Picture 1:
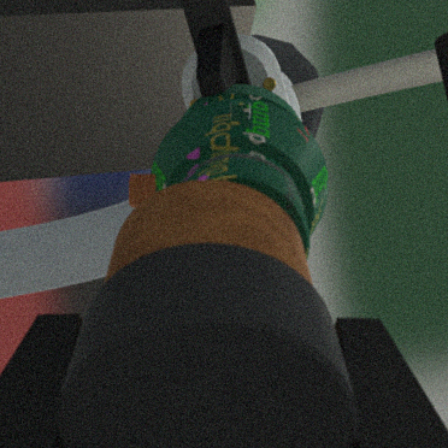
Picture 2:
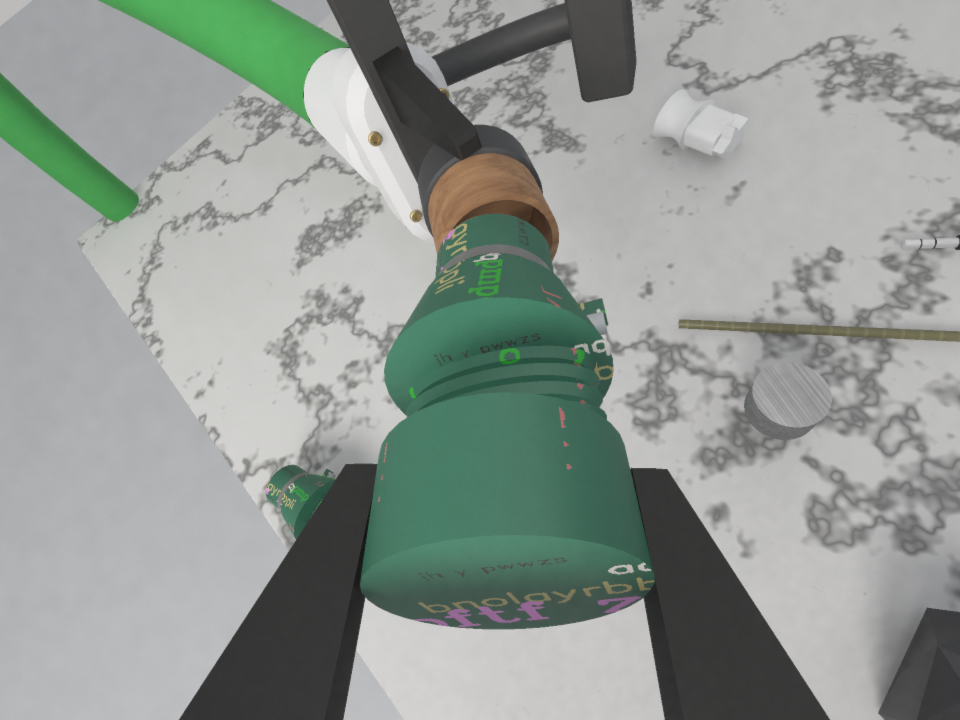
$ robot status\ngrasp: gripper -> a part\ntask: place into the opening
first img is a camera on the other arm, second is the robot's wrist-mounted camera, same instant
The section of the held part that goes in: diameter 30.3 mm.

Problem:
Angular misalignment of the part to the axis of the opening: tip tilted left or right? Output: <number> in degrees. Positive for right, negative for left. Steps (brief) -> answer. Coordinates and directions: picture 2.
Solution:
Tip at [493, 261]
50 mm back along its center line: [499, 415]
If it were straight, that would be at [544, 411]
The difference has a component of 43.4 px left
At about 4.96 px/mm, that's 43.4 / 4.96 = 8.8 mm
Its back end leans asin(8.8 / 50) = 10° that way, so its tip points right
Final answer: 10
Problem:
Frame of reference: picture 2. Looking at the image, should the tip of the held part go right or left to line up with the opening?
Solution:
Right
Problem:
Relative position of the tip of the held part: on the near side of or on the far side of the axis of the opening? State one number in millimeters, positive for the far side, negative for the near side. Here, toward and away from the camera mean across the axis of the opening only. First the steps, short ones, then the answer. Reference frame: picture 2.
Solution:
Picture 2: tip at [493, 261], opening at [499, 249]
Picture 1: tip at [235, 245], opening at [208, 265]
Let g be the gap along the axis, d the offset away from picture 2's camera, and s the offset to the right in picture 2
s ≈ -2.4 mm
In picture 2 it looks 2.2 mm out along the axis: 0.62 g + 0.79 d + 0.01 s = 2.2
In picture 1 it looks 5.5 mm across the axis (right is positive): -1.0 d - 0.04 s = 5.5
Solving: g = 10.5 mm, d = -5.4 mm
Final answer: -5.4
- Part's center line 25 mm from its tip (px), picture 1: [237, 206]
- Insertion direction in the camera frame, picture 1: [-0.02, 0.43, -0.90]
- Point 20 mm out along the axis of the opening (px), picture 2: [515, 294]
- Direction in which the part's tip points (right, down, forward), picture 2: [0.00, -0.75, 0.66]
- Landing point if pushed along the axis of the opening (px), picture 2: [486, 238]
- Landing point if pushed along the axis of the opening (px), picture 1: [237, 275]
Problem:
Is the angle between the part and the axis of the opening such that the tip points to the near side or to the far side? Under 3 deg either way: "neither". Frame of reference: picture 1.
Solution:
Near side
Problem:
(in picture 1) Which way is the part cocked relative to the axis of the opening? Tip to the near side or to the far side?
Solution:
Near side
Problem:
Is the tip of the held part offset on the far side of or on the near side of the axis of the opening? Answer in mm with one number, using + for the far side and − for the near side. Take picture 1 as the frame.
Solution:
2.4
